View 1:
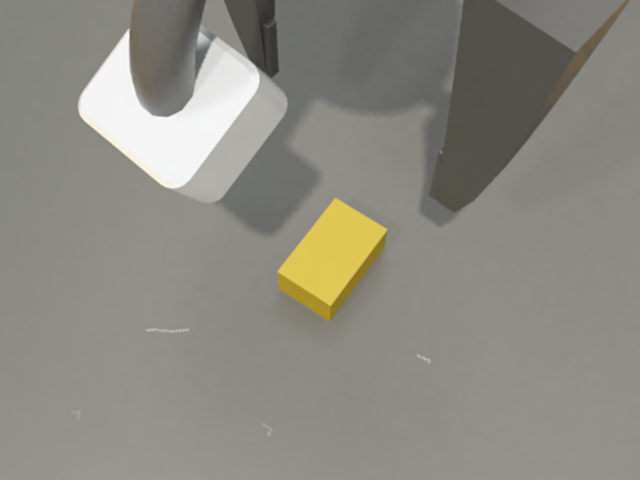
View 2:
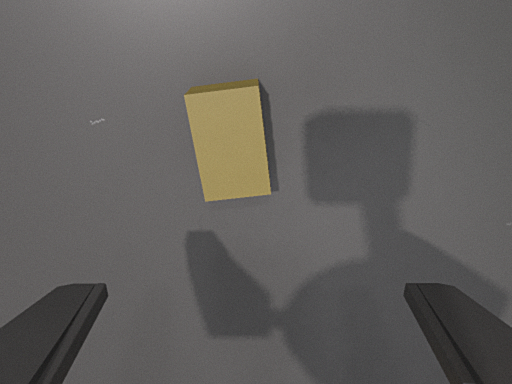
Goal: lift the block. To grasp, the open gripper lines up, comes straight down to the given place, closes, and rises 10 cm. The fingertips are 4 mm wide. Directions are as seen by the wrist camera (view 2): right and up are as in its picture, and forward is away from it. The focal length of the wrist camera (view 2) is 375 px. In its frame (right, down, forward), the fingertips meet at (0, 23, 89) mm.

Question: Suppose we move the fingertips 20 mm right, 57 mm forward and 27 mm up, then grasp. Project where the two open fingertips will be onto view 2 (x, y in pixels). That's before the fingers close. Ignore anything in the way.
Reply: (216, 182) and (395, 182)

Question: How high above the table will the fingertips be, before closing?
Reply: 6 mm

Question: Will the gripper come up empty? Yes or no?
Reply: Yes
